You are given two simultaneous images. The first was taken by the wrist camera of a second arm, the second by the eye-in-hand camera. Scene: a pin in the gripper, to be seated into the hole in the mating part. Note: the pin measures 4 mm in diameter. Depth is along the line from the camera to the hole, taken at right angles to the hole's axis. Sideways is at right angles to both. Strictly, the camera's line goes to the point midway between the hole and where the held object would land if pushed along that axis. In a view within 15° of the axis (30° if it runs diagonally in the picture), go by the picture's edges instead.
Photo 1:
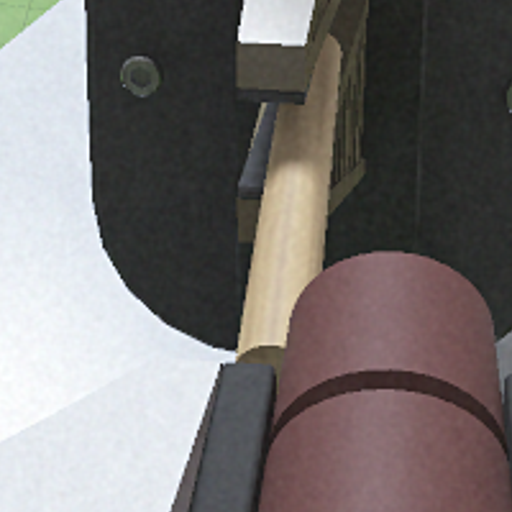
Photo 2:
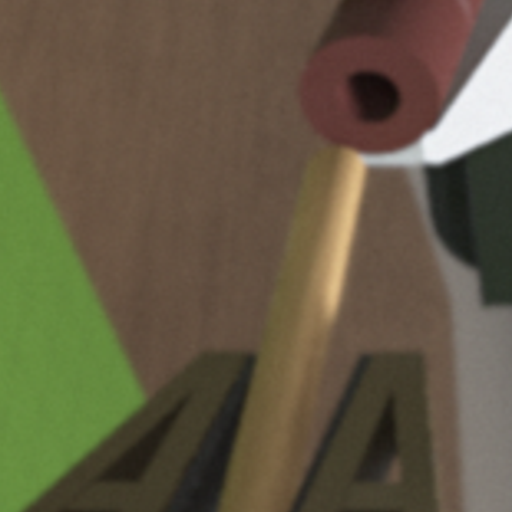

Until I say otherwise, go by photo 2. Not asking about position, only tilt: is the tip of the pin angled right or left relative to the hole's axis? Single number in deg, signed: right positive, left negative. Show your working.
Tip at (336, 169)
30 mm back along its center line: (263, 480)
If it were straight, that would be at (193, 479)
The difference has a component of 64.7 px right
At about 17.73 px/mm, that's 64.7 / 17.73 = 3.6 mm
Its back end leans asin(3.6 / 30) = 7° that way, so its tip points left
Answer: -7
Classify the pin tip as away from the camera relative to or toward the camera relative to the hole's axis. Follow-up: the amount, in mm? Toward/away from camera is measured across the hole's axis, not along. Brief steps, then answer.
Photo 2: tip at (336, 169), hole at (369, 96)
Photo 1: tip at (273, 373), hole at (391, 337)
Let g be the gap along the axis, d the offset away from photo 2's camera, and s the offset to the right in photo 2
s ≈ 0.0 mm
In photo 2 it looks 5.5 mm out along the axis: 0.58 g + 0.81 d = 5.5
In photo 1 it looks -2.2 mm out along the axis: 0.56 g - 0.37 d + 0.74 s = -2.2
Solving: g = 0.4 mm, d = 6.5 mm
Answer: away, 6.5 mm
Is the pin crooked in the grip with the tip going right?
no
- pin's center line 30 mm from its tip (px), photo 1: (310, 86)
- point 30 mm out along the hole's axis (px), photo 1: (398, 103)
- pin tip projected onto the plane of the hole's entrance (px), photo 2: (337, 166)
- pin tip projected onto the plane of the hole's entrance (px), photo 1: (273, 378)
